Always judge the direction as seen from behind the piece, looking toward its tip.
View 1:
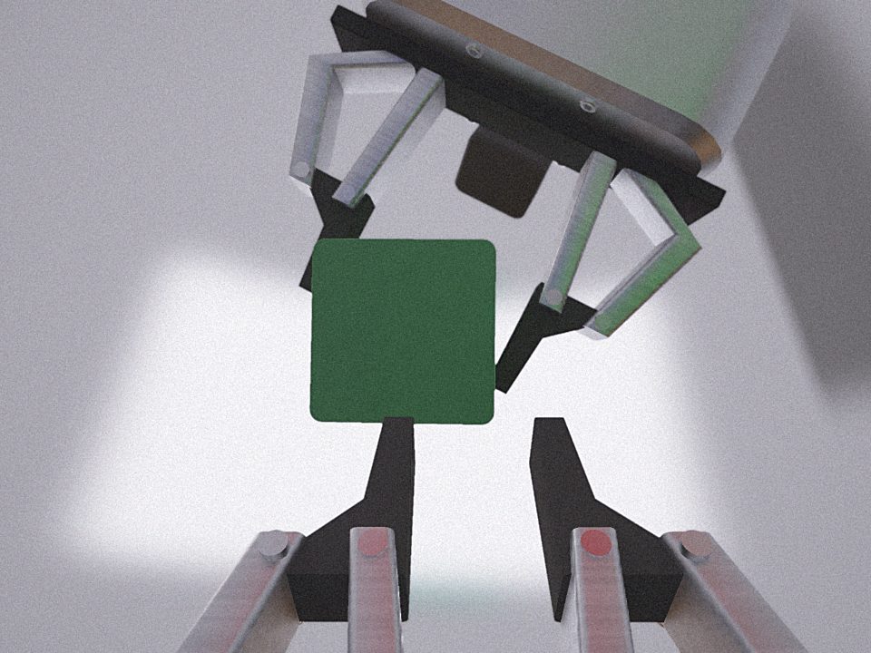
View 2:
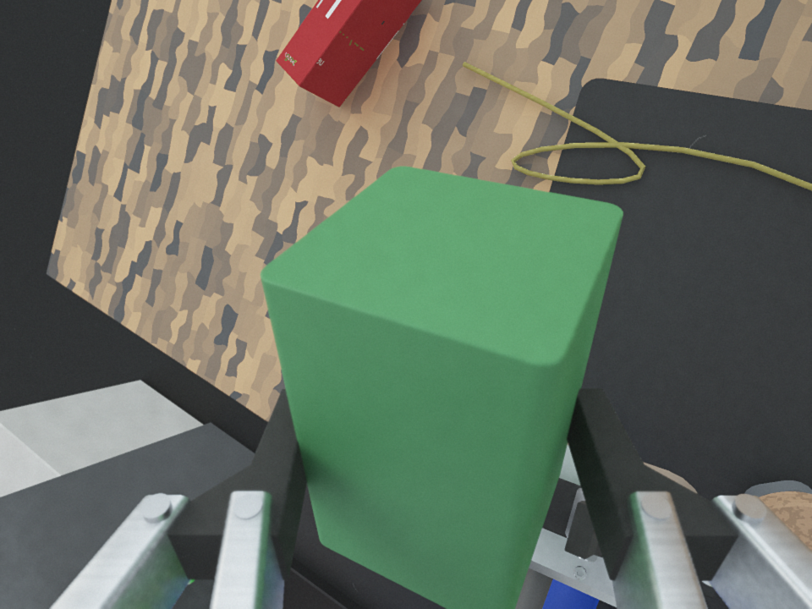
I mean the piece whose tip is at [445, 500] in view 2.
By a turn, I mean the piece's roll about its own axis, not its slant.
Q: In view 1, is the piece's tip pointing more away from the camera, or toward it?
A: toward
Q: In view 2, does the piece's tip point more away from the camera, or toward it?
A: away
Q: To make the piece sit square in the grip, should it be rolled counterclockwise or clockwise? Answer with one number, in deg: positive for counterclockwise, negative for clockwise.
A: +26.8
